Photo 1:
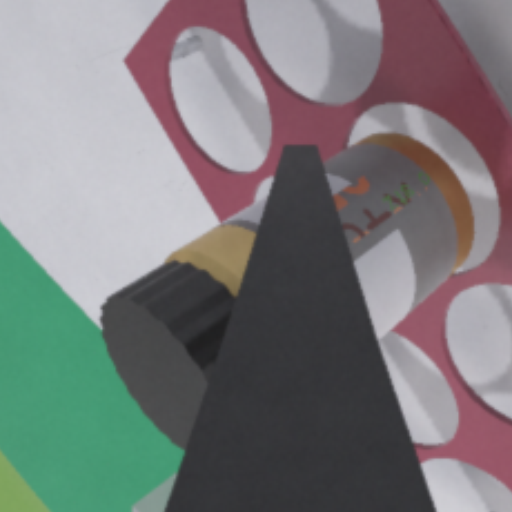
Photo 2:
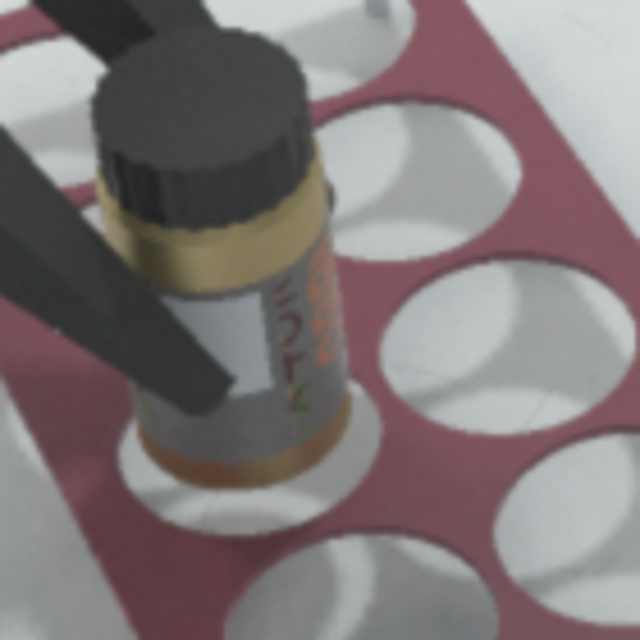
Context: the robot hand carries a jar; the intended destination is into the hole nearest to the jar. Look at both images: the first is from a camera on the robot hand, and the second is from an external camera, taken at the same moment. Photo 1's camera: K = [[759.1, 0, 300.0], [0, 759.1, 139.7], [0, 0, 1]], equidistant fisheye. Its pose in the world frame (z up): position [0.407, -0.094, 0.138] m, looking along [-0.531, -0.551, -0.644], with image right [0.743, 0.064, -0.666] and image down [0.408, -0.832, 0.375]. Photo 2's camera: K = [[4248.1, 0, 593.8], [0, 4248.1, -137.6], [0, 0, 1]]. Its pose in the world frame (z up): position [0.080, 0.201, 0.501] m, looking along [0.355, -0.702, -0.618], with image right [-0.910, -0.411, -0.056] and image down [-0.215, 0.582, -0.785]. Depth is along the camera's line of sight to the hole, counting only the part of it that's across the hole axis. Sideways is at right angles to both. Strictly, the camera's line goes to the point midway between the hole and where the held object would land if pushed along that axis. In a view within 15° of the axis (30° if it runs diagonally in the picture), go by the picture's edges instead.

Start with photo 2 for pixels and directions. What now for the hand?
It's lined up and straight, so push it straight in.
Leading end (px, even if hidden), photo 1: (411, 203)
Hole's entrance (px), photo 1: (415, 193)
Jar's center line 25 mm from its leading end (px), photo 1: (334, 259)
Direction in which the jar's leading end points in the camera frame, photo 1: [0.67, -0.37, 0.64]
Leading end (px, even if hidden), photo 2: (245, 421)
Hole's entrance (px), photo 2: (250, 437)
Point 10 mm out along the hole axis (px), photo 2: (243, 391)
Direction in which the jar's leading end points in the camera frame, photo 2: [0.05, 0.78, 0.62]
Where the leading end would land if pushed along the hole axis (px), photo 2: (247, 433)
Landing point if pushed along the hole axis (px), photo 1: (418, 197)

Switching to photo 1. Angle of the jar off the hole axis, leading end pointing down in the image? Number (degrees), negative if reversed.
0.3
